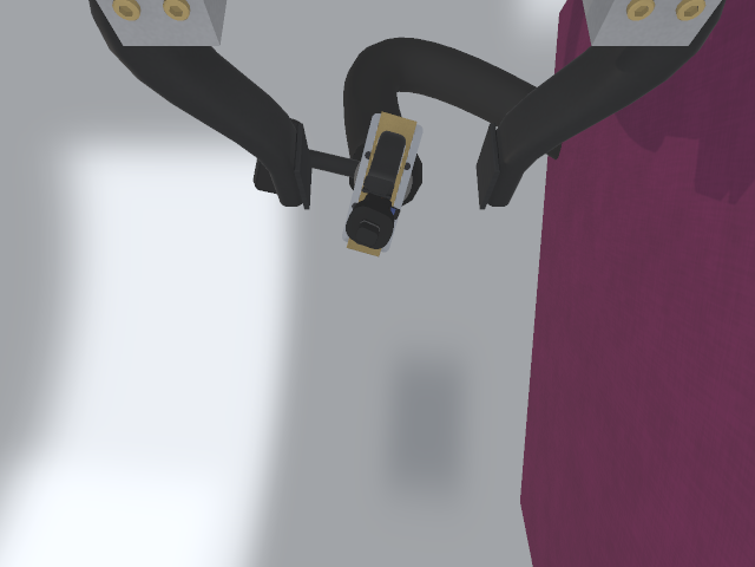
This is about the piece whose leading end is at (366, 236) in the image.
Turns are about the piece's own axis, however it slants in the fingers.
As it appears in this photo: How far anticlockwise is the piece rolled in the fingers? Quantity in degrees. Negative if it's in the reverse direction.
-8
